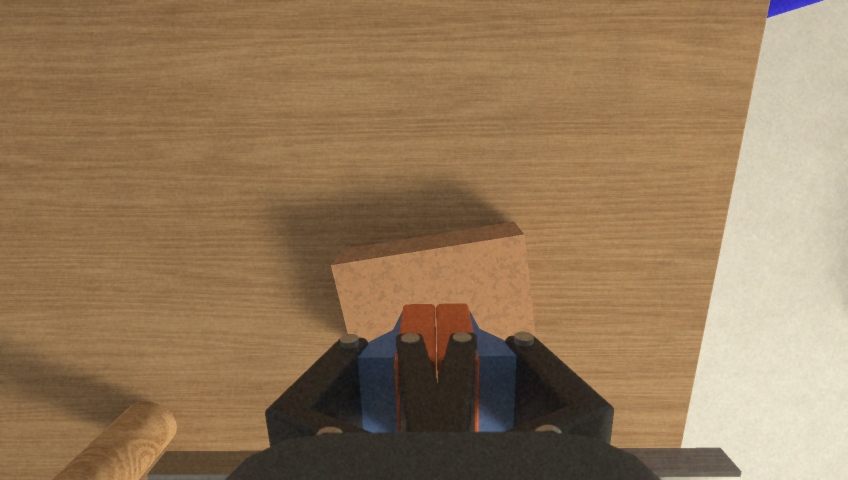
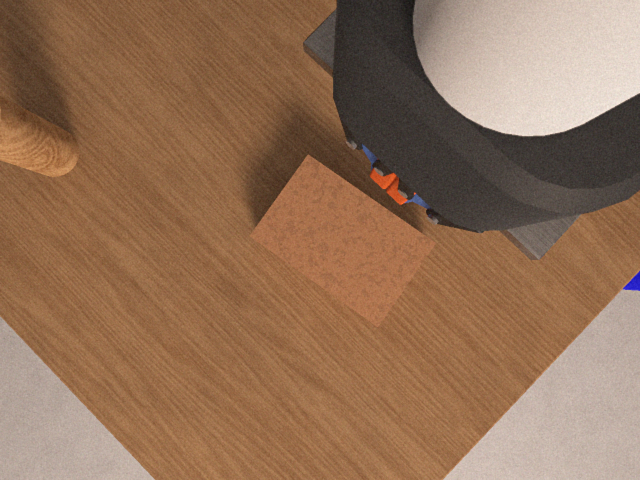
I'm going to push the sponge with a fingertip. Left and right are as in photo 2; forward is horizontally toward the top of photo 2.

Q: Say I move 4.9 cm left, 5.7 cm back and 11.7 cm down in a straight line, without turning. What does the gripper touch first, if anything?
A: The sponge
